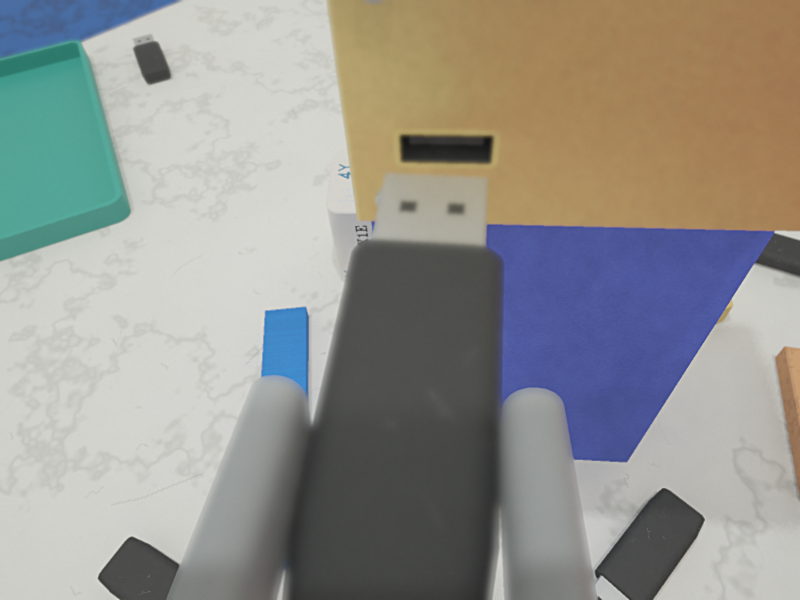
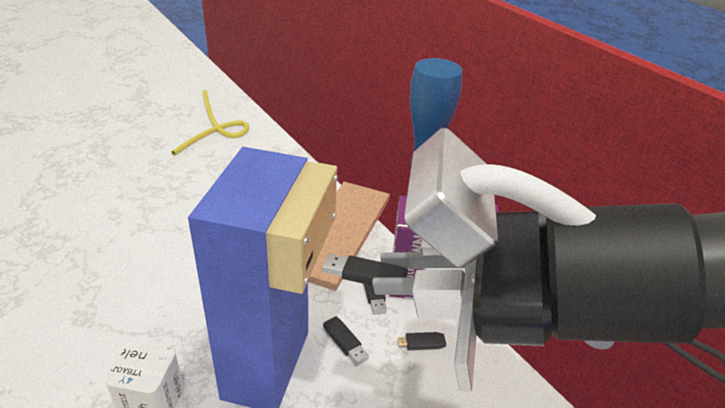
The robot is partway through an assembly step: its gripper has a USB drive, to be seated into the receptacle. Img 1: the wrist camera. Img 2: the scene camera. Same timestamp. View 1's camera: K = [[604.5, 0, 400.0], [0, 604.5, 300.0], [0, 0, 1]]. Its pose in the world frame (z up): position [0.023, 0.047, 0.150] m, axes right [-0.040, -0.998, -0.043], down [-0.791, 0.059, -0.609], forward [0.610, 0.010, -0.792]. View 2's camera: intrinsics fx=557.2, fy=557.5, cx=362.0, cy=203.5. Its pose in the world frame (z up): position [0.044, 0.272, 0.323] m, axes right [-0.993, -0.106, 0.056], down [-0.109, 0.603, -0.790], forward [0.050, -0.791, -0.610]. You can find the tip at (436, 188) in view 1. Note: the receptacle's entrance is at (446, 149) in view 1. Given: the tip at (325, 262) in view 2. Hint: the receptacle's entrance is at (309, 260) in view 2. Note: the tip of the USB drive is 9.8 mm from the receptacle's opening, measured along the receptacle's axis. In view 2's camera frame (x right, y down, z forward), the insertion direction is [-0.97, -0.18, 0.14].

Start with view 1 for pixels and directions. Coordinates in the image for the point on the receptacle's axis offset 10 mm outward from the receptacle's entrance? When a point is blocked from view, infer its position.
(443, 202)

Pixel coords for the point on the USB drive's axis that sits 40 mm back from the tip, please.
(394, 530)

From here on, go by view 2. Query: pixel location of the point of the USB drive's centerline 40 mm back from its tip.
(393, 277)

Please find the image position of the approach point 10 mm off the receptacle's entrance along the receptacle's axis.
(326, 264)

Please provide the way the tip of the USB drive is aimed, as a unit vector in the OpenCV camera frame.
[-0.96, -0.19, 0.18]

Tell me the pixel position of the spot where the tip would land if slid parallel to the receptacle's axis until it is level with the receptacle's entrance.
(308, 259)

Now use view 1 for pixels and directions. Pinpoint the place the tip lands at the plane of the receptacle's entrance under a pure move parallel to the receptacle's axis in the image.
(439, 136)

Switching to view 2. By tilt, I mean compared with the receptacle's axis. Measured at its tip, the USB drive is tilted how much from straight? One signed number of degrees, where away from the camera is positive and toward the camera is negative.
+2°

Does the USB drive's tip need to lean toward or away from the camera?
It needs to lean toward the camera.

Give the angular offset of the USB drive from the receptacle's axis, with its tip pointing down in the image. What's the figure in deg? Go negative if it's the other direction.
-1

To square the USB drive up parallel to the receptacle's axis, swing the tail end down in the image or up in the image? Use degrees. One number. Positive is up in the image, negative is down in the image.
1

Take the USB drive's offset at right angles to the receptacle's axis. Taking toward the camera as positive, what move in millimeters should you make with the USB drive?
-2.0 mm

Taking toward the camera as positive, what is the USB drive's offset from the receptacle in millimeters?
2.0 mm

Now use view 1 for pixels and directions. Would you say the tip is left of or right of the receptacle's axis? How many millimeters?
left, 0.9 mm
